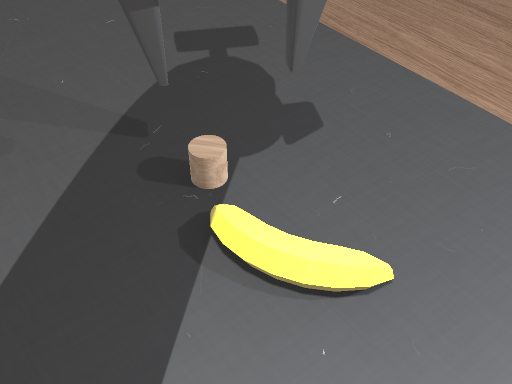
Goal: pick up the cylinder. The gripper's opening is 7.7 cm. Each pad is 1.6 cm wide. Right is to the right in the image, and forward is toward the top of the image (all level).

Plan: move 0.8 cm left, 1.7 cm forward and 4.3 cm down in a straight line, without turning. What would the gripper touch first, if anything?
Nothing
